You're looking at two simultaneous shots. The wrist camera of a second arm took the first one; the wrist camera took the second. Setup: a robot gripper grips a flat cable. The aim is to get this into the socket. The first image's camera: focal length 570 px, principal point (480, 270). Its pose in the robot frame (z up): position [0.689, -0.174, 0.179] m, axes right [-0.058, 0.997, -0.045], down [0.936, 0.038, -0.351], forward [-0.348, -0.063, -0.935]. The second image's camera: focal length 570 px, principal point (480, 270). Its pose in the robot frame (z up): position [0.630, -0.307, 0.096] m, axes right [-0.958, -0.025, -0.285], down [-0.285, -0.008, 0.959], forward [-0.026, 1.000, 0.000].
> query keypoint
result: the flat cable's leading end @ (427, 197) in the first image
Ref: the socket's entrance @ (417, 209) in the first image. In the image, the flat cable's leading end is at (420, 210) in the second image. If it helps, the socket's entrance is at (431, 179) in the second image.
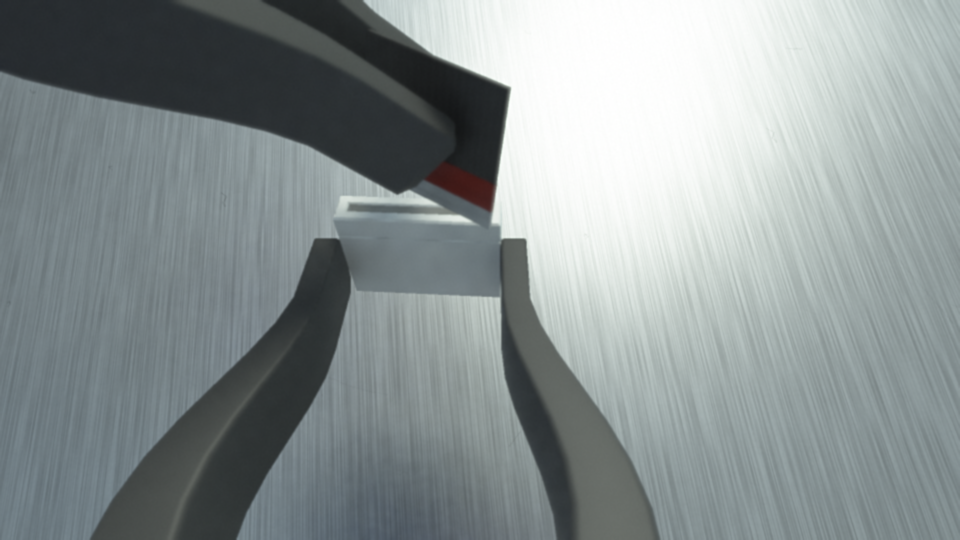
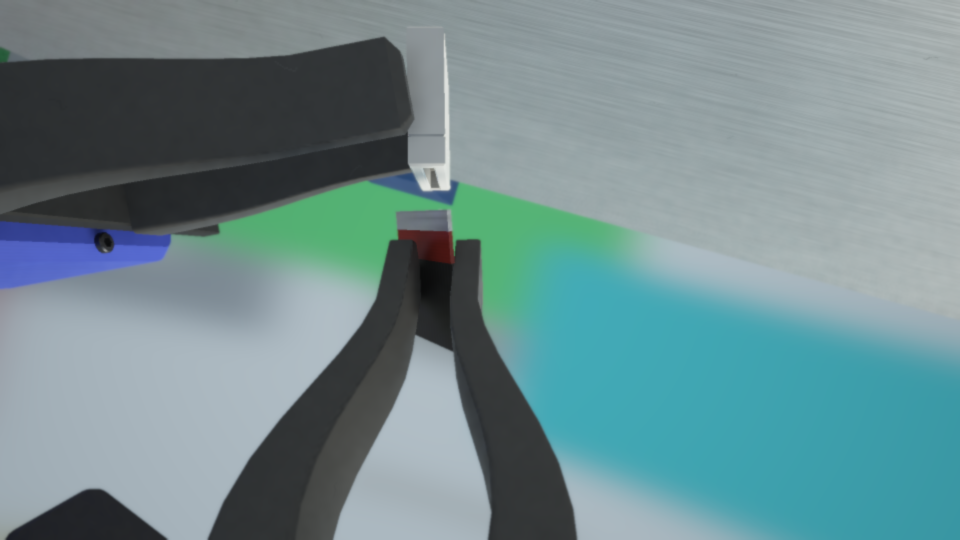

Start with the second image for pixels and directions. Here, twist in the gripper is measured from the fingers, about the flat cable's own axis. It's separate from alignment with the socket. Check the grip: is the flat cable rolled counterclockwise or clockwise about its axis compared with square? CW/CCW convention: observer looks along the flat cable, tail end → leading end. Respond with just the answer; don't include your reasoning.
Clockwise
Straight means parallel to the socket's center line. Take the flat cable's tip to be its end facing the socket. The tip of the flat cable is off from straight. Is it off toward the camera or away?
toward
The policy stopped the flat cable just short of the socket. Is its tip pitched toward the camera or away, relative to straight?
Its tip is pitched toward the camera.
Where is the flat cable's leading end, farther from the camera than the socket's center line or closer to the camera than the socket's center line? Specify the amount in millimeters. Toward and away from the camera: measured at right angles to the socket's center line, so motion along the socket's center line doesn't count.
Farther, 2.9 mm
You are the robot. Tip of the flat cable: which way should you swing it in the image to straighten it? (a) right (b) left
a
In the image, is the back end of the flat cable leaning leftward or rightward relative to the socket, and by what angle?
Rightward, 4°
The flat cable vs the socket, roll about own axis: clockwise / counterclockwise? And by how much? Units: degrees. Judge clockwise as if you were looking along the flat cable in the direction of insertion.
Clockwise, 27°
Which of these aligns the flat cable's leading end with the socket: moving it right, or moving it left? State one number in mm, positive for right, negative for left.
+2.4
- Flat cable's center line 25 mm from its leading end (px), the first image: (431, 70)
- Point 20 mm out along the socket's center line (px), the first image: (404, 123)
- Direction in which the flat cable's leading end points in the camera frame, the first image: [-0.09, 0.65, 0.75]
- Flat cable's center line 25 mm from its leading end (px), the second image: (430, 330)
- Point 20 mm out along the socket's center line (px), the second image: (433, 280)
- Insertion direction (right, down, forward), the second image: [-0.01, -1.00, -0.01]
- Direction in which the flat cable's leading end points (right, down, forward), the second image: [-0.07, -0.99, -0.12]
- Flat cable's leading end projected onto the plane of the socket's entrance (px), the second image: (420, 182)
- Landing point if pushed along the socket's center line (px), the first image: (430, 219)
